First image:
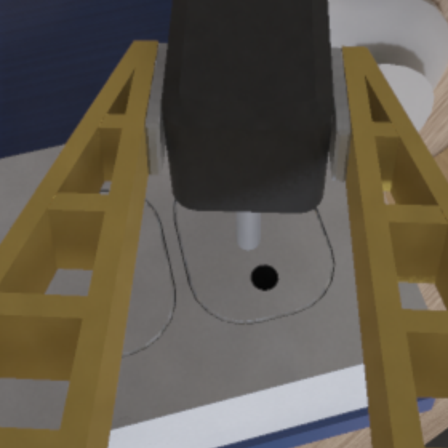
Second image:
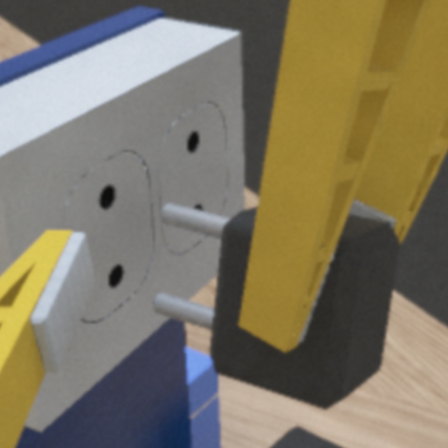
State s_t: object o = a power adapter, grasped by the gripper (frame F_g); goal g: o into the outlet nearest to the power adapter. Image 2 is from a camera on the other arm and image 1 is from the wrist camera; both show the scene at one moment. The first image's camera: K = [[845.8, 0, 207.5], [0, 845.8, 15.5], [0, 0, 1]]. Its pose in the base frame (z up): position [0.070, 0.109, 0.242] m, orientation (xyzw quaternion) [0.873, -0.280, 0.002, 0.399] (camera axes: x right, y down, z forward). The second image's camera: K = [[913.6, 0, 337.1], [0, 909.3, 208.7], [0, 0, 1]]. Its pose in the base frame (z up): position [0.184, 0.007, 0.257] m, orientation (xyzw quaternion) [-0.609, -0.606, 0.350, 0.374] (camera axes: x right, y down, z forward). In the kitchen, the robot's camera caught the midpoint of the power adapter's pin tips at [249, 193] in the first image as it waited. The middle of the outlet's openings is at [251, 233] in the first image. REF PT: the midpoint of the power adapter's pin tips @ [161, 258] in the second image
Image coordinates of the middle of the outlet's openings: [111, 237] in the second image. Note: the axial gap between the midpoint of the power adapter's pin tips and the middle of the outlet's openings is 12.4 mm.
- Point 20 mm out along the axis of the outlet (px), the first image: [249, 177]
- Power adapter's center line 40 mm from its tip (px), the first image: [248, 57]
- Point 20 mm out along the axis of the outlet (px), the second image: [193, 261]
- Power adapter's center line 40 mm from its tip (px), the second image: [339, 308]
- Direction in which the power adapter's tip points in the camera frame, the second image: [-0.90, -0.21, 0.39]
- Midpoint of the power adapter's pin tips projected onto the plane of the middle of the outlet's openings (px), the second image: [111, 243]
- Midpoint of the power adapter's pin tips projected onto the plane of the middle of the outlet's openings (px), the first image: [250, 227]
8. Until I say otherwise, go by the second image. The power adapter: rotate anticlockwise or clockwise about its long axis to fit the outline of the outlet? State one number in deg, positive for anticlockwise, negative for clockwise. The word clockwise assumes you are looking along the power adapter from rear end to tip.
16
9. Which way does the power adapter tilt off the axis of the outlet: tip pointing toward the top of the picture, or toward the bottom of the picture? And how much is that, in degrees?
Down, 1°
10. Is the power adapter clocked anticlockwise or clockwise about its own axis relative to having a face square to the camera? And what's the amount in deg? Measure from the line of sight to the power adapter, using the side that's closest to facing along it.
Anticlockwise, 21°
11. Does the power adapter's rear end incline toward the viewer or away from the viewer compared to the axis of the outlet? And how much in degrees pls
Toward, 1°
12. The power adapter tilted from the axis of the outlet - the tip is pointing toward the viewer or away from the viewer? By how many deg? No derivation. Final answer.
Away, 1°
